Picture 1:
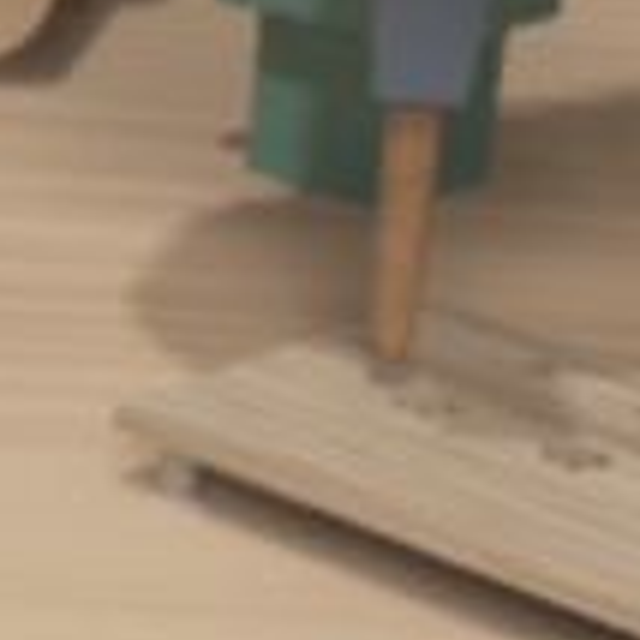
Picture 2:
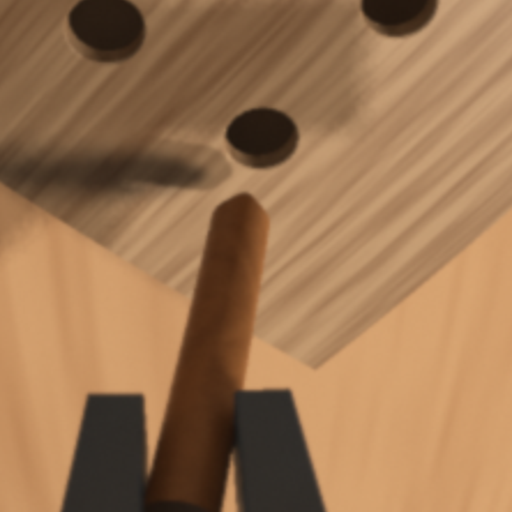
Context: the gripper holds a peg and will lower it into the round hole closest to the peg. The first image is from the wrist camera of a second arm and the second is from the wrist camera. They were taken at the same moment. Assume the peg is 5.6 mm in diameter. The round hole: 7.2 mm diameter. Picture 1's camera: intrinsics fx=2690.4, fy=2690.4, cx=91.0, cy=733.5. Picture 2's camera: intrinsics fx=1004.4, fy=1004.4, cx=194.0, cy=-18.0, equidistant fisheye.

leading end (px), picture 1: (389, 358)
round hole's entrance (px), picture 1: (425, 403)
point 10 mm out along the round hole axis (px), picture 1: (437, 314)
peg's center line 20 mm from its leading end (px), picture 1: (408, 170)
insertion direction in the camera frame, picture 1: [-0.07, 0.88, 0.47]
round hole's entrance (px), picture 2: (260, 139)
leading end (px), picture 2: (244, 200)
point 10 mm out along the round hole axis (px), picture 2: (269, 202)
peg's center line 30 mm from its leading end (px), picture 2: (196, 442)
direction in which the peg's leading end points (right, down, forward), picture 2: [0.16, -0.42, 0.89]
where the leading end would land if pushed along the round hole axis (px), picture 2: (242, 175)
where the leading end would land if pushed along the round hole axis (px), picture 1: (384, 394)
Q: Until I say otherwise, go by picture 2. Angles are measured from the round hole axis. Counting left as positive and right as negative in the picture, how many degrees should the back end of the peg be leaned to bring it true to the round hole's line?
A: -10.4°
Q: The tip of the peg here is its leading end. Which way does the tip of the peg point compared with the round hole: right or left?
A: Right
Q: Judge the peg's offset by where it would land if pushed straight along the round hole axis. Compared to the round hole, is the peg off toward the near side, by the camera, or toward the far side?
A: Toward the far side, 4.0 mm.
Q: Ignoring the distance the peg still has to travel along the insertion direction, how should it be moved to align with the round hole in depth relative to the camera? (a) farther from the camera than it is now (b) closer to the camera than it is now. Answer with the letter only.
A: b
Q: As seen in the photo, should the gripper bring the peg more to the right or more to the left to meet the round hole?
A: It should bring it more to the right.
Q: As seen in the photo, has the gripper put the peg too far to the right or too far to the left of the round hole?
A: It has put it too far to the left.
